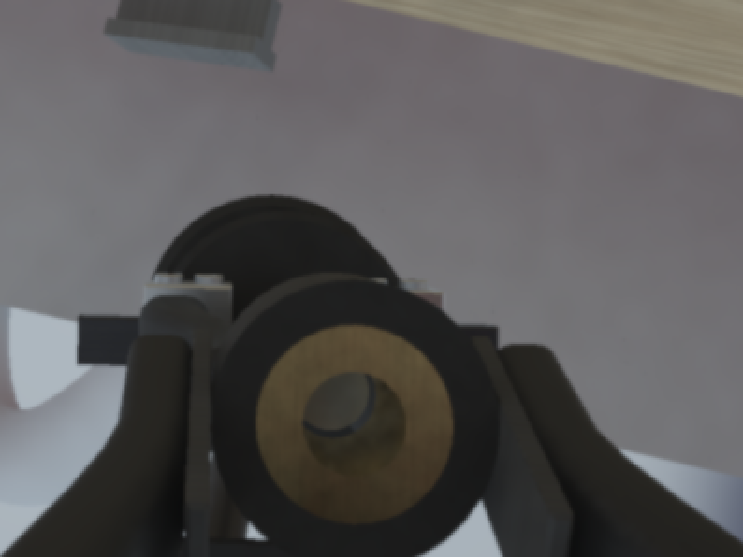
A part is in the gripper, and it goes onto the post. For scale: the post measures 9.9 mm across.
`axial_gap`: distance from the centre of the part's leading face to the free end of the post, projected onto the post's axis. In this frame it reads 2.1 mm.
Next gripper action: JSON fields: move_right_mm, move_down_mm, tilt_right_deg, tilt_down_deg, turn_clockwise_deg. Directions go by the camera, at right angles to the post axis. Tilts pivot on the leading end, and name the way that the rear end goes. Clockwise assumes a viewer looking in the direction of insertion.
{"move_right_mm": 0.0, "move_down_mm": 0.0, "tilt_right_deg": 0, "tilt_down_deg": 0, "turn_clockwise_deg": 0}
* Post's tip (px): x=330, y=391
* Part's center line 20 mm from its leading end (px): x=352, y=421
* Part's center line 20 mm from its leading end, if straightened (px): x=352, y=421
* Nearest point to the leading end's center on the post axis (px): x=332, y=394
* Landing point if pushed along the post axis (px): x=330, y=391
